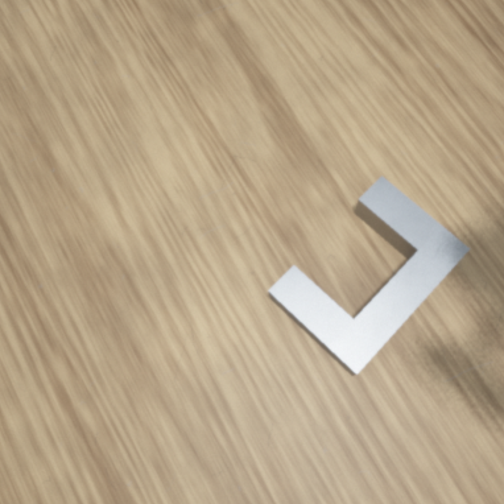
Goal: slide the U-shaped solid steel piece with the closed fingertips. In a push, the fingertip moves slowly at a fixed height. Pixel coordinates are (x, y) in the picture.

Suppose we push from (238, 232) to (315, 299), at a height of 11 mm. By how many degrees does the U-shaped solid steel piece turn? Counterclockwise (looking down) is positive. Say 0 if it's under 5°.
18
